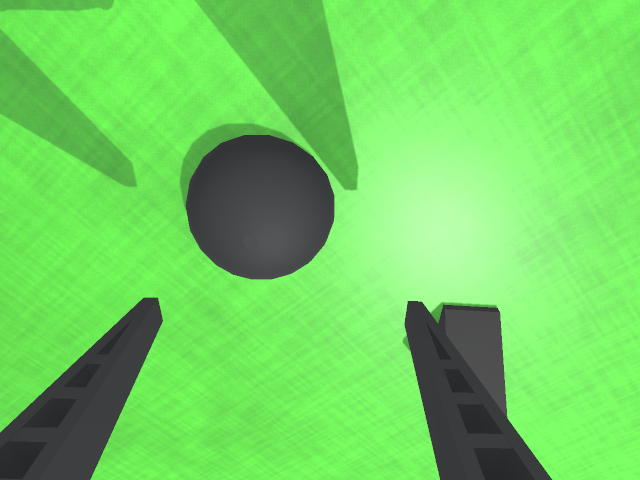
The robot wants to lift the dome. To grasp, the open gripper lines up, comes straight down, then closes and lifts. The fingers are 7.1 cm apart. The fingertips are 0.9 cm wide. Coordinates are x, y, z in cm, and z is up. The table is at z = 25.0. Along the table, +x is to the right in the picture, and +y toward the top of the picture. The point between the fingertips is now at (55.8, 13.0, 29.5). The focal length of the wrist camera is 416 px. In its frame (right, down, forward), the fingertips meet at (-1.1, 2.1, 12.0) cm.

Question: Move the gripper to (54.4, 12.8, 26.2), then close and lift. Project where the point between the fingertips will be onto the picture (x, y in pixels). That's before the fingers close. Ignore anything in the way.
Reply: (251, 259)

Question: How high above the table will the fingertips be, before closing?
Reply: 1.2 cm

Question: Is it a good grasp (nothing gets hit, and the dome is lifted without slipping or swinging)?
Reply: No

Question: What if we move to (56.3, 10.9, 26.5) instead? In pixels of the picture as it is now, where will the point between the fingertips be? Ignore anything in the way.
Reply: (305, 304)

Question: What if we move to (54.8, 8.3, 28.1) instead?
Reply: (266, 386)

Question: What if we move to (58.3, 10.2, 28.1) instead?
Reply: (360, 349)

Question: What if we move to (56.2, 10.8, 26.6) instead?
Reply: (302, 310)
